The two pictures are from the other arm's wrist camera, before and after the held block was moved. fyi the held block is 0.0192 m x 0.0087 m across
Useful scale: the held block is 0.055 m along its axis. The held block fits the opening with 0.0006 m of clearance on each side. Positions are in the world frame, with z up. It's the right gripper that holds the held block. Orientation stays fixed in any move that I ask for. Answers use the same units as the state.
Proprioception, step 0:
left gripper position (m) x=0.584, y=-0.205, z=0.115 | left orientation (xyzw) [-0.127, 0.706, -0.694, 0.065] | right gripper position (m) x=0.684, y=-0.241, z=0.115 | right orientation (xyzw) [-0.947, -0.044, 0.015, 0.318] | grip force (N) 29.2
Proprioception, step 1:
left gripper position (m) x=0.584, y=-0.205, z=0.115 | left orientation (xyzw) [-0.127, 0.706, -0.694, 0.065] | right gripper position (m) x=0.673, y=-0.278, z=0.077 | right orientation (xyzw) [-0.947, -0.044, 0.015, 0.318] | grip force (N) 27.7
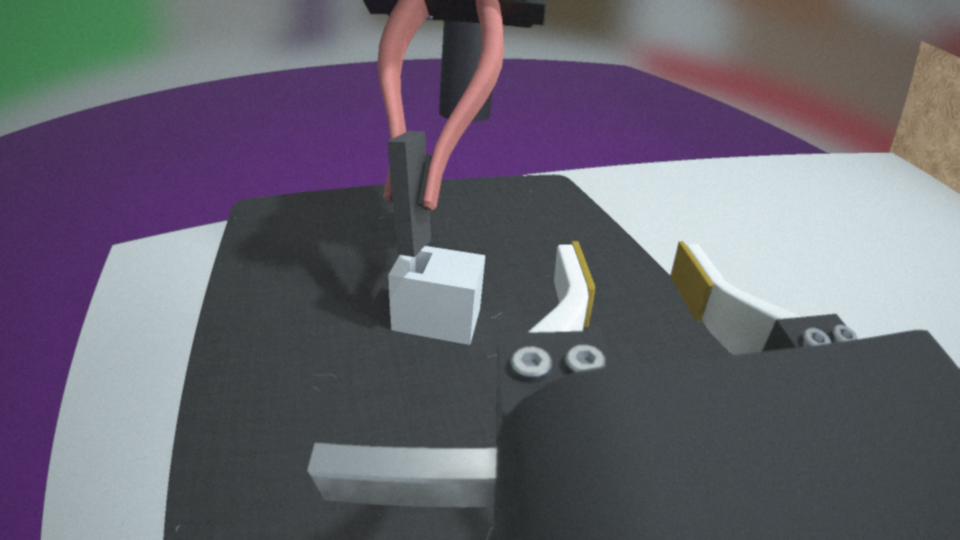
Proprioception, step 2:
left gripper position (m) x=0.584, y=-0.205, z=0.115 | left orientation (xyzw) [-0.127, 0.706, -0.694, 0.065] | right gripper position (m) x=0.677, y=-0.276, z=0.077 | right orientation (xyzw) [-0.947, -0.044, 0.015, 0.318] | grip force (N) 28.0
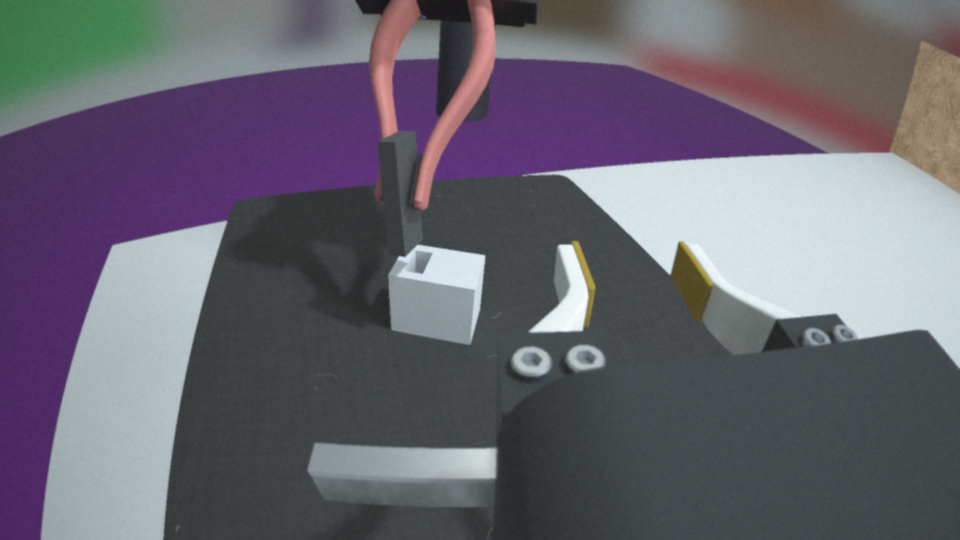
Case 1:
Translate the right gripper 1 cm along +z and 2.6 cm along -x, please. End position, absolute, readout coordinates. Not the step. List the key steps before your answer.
Now at x=0.677, y=-0.276, z=0.077
Move by x=-0.026, y=0.000, z=0.010
x: 0.677 - 0.026 = 0.651
y: -0.276 + 0.000 = -0.276
z: 0.077 + 0.010 = 0.087
So: x=0.651, y=-0.276, z=0.087
